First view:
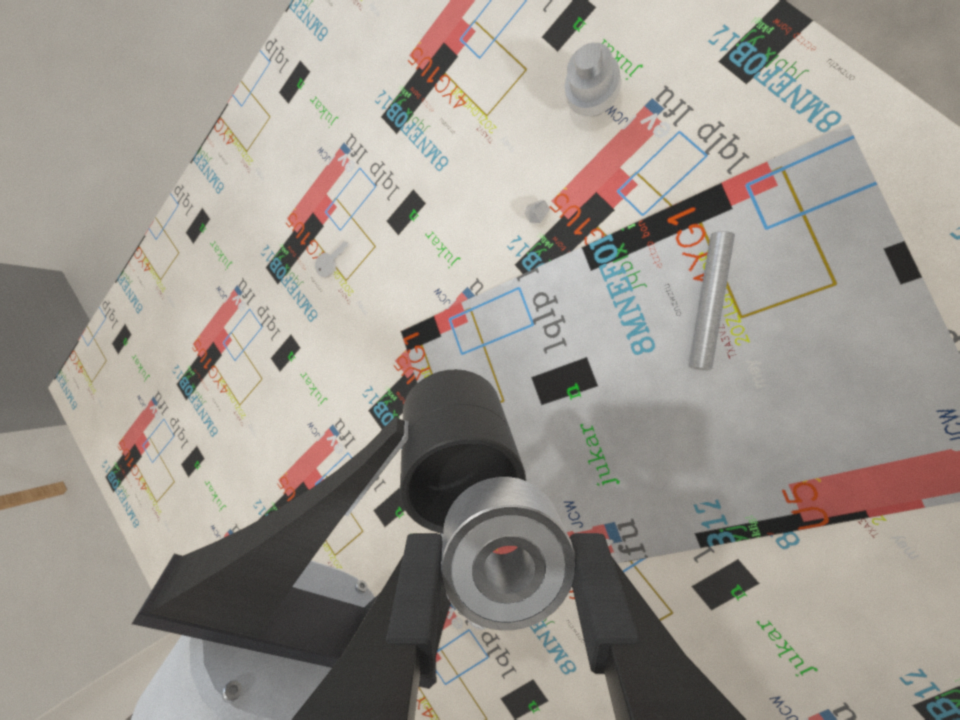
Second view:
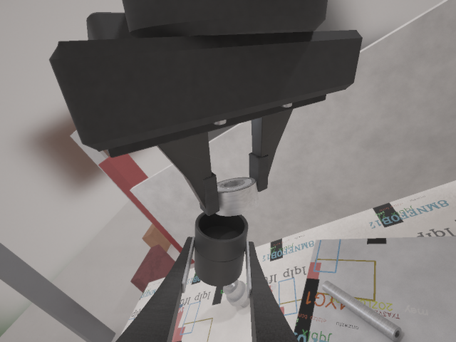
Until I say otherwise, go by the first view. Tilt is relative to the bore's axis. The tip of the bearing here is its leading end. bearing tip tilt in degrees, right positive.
2.2
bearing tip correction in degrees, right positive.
-2.2
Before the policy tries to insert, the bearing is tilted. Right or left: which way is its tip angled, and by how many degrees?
Right, 2.2 degrees
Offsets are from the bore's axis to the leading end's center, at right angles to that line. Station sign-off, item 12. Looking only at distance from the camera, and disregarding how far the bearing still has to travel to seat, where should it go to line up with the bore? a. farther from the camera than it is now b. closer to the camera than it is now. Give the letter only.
b
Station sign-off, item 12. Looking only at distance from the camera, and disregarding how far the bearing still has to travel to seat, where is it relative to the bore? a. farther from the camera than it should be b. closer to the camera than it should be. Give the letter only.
a
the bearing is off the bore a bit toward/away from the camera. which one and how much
away, 3.8 mm
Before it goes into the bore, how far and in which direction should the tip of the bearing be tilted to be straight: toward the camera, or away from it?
19.7° toward the camera
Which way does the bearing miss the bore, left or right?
right
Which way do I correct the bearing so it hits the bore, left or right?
left
